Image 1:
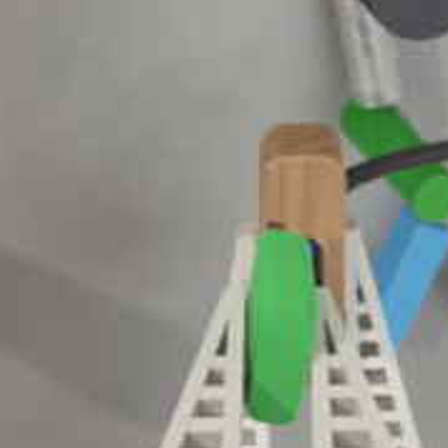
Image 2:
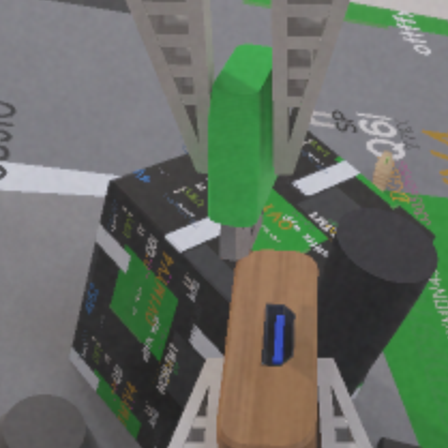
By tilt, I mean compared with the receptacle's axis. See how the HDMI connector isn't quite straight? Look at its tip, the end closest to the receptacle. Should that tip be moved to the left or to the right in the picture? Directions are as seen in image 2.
Right
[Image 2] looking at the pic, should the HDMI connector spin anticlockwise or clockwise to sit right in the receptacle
anticlockwise
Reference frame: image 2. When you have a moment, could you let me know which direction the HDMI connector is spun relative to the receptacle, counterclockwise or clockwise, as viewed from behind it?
Clockwise
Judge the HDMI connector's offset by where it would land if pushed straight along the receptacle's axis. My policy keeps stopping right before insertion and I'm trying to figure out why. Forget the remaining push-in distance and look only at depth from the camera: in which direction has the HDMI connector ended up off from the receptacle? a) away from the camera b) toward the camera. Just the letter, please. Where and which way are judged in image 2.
a
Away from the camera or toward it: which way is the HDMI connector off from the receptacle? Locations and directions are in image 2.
away
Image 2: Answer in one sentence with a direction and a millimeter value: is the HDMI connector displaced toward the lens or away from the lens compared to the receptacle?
It is displaced 10.6 mm away from the lens.
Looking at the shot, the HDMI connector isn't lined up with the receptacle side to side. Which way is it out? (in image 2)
Left
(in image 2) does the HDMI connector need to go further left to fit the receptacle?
no
